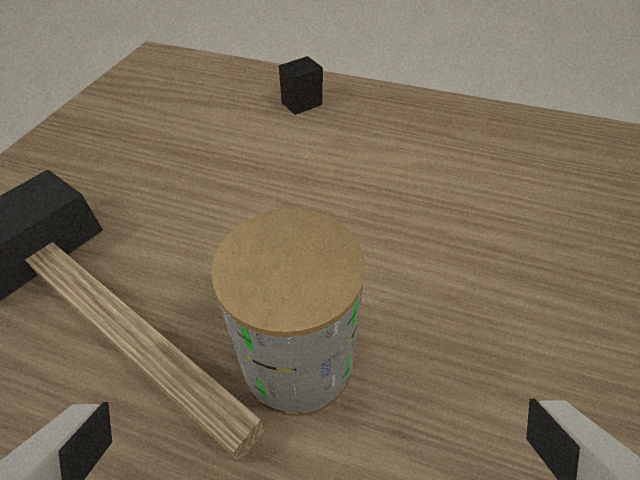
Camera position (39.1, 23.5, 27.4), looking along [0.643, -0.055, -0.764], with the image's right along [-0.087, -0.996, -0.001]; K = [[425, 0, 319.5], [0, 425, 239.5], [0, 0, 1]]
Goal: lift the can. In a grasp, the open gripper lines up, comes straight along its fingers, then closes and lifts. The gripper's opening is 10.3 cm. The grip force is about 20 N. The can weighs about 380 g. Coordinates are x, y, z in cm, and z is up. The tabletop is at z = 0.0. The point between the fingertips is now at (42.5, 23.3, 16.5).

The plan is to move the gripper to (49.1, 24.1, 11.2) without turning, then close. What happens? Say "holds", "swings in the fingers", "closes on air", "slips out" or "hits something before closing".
slips out

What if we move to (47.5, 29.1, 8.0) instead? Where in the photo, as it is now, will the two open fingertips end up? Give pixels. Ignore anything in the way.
(75, 379) and (295, 377)

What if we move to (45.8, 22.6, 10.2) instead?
(203, 383) and (452, 381)

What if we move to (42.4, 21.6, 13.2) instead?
(206, 453) and (540, 450)

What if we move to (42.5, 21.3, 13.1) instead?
(215, 451) and (546, 448)

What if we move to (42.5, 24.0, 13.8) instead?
(120, 453) and (469, 450)

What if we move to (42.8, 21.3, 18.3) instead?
(174, 369) and (635, 365)
